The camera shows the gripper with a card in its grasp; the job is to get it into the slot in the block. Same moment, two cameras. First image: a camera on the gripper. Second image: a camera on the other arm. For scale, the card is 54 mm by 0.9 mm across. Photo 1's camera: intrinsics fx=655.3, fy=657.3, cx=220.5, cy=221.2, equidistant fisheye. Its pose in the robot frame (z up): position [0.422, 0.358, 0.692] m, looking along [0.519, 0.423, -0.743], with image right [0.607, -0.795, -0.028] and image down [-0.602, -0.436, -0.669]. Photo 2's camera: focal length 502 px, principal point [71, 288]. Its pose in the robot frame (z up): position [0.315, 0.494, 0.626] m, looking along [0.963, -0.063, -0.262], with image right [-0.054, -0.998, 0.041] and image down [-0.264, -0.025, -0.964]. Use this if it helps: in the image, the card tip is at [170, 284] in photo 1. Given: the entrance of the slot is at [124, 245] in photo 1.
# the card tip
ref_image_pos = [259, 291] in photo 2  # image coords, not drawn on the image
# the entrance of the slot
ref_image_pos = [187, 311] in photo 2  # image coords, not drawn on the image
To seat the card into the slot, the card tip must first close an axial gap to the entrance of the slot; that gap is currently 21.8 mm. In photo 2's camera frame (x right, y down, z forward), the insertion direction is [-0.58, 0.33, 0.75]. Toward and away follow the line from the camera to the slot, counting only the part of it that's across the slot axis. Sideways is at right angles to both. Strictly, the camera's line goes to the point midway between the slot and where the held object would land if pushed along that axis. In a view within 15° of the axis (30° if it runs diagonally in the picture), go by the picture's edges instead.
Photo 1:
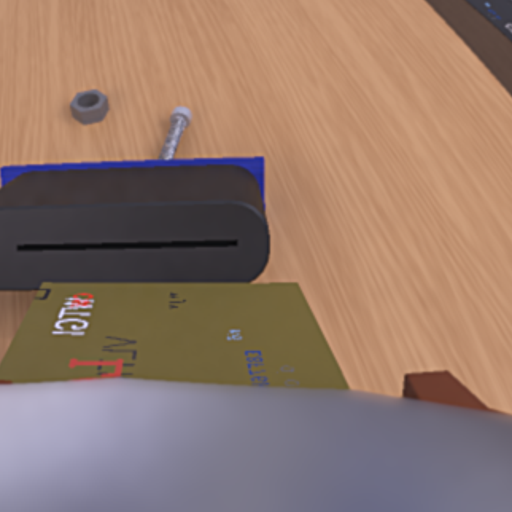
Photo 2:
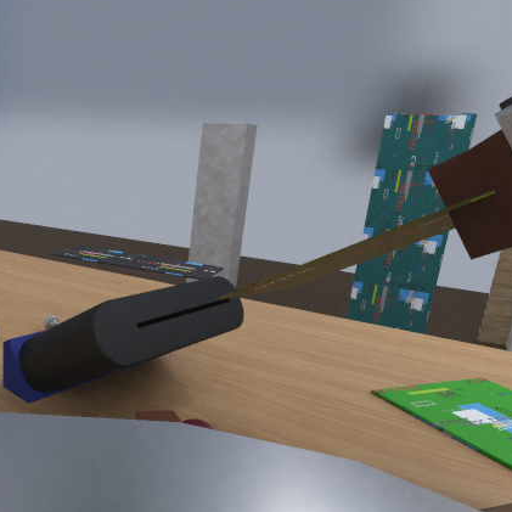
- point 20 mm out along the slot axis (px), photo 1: [110, 274]
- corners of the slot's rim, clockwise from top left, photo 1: [18, 244], [235, 239], [235, 246], [19, 251]
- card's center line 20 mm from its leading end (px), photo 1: [169, 324]
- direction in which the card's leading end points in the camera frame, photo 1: [-0.07, -0.26, 0.96]
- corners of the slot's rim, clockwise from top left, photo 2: [137, 323], [228, 297], [229, 301], [139, 328]
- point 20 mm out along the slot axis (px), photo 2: [232, 294]
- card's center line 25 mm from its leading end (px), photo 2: [331, 265]
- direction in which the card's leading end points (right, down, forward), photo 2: [-0.63, 0.34, 0.70]
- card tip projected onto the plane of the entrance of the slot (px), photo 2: [210, 310]
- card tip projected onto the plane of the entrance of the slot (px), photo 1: [177, 252]
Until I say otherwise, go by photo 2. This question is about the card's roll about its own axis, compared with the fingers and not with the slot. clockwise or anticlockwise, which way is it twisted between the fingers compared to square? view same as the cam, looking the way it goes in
clockwise
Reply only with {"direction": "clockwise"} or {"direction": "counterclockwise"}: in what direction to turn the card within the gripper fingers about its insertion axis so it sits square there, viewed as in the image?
{"direction": "counterclockwise"}
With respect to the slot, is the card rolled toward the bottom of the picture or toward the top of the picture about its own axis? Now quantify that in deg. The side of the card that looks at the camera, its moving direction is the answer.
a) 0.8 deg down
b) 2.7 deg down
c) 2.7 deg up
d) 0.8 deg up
c
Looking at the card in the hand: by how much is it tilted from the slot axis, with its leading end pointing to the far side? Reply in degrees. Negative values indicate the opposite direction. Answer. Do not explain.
-4.2
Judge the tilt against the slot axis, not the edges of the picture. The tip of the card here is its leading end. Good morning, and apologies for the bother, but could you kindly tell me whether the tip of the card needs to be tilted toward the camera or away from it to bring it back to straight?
Away
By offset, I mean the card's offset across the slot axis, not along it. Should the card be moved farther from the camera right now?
No
